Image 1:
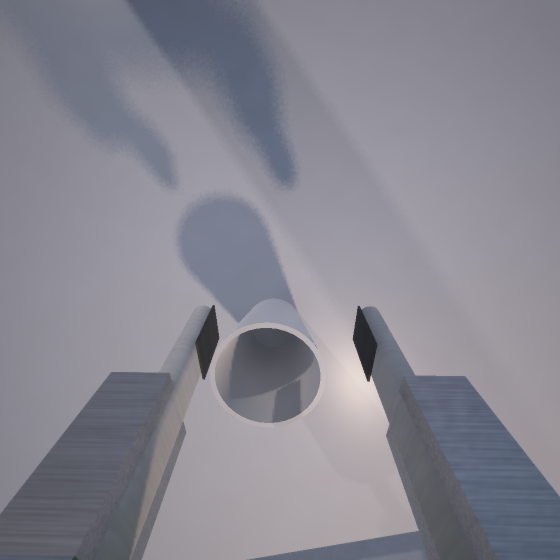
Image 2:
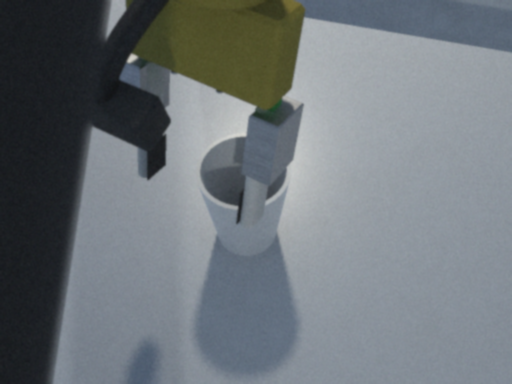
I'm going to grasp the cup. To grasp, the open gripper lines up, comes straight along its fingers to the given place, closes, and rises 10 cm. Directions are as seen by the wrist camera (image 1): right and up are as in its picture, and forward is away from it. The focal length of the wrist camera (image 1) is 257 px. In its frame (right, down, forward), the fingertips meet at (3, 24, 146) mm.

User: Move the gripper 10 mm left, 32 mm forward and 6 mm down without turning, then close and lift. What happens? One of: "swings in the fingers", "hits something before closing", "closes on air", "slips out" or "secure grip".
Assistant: secure grip
